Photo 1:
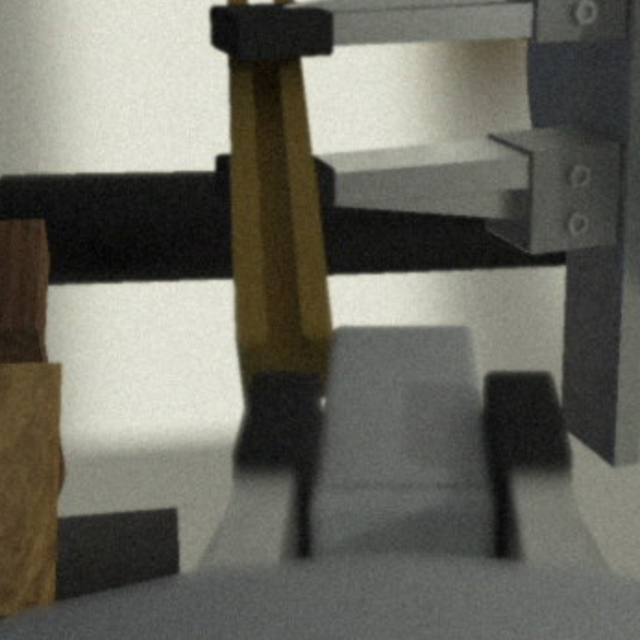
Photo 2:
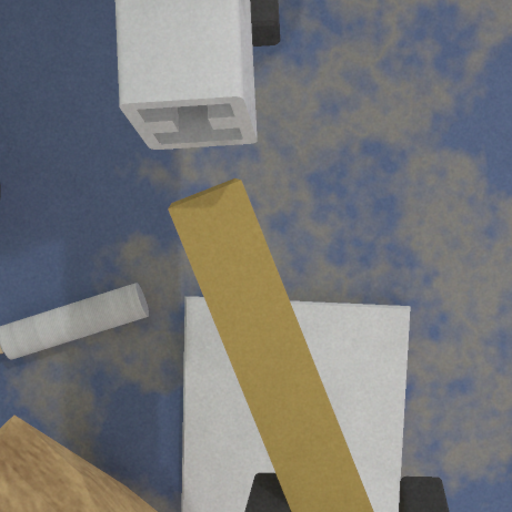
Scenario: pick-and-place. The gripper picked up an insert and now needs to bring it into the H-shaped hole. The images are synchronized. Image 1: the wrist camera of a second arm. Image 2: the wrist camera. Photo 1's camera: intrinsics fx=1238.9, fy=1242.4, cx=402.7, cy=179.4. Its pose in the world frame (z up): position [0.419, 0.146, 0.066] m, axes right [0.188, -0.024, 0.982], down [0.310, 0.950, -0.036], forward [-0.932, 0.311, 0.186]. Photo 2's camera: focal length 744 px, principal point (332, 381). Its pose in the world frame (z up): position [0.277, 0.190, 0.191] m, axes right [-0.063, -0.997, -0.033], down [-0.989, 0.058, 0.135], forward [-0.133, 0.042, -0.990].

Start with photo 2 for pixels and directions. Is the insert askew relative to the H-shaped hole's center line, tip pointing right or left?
left
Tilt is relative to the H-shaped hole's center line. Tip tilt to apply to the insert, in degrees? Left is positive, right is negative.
-19.4°
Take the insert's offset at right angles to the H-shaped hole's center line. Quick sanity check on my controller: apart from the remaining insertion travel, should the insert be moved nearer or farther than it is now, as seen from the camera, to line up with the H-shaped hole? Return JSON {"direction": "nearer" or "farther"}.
{"direction": "nearer"}
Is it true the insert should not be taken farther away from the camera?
Yes
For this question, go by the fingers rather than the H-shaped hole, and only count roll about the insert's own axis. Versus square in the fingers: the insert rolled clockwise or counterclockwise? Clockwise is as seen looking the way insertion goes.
clockwise
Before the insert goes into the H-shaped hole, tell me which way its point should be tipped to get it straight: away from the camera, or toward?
Away
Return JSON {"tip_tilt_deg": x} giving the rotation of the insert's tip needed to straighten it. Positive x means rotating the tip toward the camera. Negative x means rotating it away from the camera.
{"tip_tilt_deg": -4.1}
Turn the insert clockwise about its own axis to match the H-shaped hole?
no
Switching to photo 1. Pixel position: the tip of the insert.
(288, 372)
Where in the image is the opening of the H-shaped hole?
(402, 388)
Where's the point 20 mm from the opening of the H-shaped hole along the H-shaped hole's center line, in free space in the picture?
(402, 313)
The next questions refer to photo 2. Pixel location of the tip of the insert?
(207, 196)
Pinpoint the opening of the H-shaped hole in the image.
(193, 125)
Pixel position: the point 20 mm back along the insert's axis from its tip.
(258, 322)
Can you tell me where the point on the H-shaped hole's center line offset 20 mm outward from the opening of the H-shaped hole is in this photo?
(200, 276)
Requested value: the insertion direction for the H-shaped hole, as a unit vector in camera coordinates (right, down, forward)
[-0.06, -1.00, 0.06]
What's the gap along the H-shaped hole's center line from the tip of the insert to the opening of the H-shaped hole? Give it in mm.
5.4 mm
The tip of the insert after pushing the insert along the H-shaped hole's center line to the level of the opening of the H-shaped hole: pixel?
(206, 160)
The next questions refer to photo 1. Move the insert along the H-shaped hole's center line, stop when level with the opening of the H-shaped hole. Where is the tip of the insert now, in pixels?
(283, 395)
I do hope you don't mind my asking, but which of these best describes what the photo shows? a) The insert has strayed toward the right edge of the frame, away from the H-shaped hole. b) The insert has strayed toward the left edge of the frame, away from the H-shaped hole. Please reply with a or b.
b
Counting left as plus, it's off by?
13.0 mm
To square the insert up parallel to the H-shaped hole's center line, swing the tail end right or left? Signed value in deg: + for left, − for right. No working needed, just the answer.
-9.1
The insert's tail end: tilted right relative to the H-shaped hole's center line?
no
